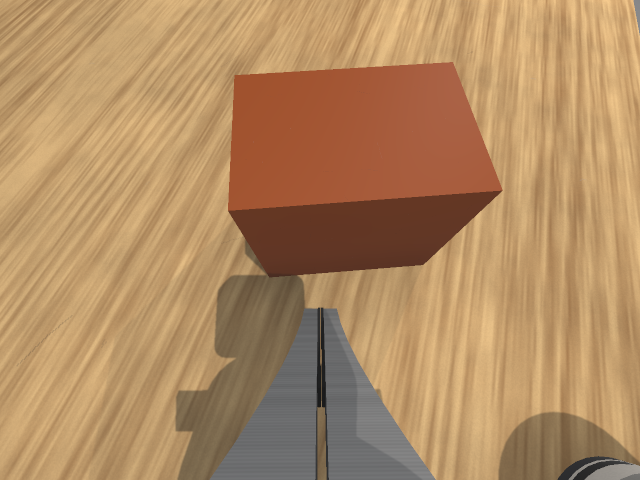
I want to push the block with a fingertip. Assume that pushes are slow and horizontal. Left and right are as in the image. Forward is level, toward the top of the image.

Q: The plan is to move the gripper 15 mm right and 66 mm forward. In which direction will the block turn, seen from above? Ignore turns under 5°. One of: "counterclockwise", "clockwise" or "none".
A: none

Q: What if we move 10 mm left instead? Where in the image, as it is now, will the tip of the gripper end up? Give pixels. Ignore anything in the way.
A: [293, 315]

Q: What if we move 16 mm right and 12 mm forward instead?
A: [361, 283]
